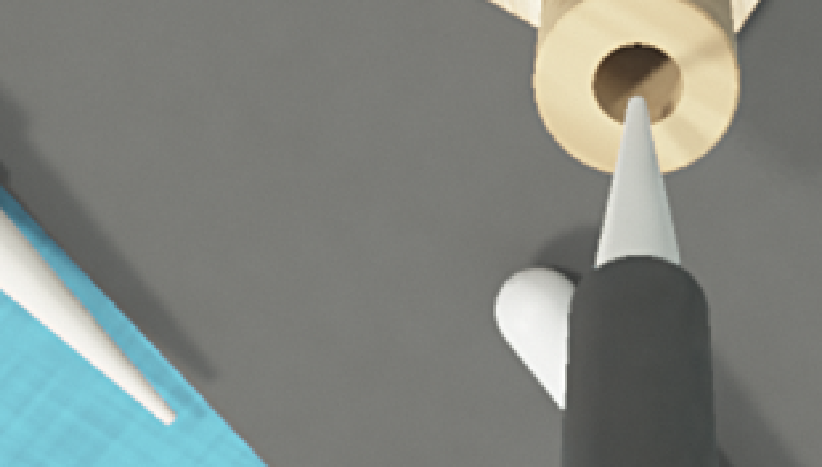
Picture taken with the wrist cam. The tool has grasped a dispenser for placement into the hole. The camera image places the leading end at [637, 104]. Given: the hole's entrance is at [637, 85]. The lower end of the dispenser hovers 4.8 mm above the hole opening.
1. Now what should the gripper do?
It's lined up and straight, so slide it straight in.
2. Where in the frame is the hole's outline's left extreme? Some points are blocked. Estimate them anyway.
[591, 85]
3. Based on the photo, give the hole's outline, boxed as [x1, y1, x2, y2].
[591, 43, 683, 126]
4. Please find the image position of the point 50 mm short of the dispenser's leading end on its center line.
[639, 345]
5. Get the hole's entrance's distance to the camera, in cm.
24.6 cm
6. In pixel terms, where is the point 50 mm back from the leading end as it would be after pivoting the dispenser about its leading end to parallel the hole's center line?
[640, 345]
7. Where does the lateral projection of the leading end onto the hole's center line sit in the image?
[638, 104]
